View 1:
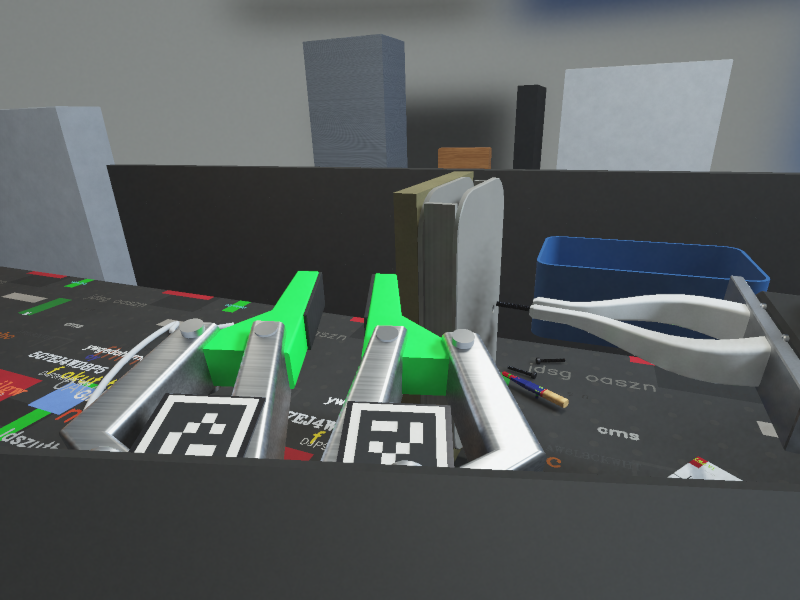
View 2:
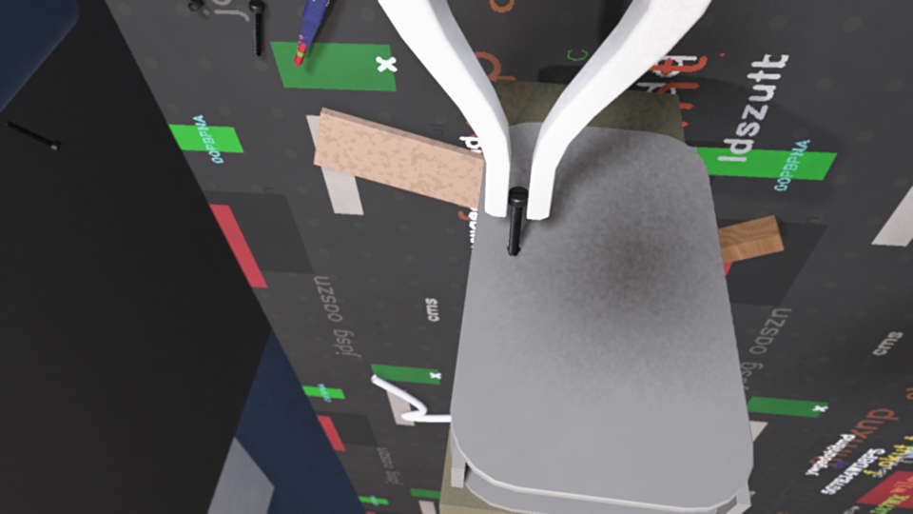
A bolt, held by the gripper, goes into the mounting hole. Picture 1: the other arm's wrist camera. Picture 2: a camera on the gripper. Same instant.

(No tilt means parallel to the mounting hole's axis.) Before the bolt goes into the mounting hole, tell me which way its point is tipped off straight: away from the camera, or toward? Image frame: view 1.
Toward
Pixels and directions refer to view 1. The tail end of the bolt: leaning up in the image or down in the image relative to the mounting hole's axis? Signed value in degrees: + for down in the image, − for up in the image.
+1
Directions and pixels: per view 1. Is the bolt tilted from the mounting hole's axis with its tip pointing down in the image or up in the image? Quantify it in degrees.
1° up
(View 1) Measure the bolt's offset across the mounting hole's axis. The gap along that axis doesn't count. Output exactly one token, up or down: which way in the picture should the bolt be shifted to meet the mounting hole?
down
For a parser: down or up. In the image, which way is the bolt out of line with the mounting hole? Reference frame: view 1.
up
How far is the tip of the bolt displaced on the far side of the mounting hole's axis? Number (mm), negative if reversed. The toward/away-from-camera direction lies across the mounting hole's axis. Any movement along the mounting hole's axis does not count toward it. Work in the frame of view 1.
-1.2
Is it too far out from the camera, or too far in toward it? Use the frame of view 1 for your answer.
Too far in toward the camera, 1.2 mm.
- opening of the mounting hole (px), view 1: (493, 309)
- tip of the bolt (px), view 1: (496, 303)
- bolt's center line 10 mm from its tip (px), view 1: (515, 306)
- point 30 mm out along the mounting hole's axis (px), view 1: (551, 317)
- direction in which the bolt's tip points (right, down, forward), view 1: [-0.91, -0.16, 0.38]
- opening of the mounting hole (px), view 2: (514, 247)
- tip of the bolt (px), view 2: (513, 253)
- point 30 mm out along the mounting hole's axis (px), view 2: (524, 172)
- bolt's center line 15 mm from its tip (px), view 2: (516, 216)
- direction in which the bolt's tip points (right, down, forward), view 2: [0.01, 0.64, 0.77]
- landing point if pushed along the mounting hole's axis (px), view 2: (512, 256)
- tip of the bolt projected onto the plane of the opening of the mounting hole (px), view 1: (493, 303)
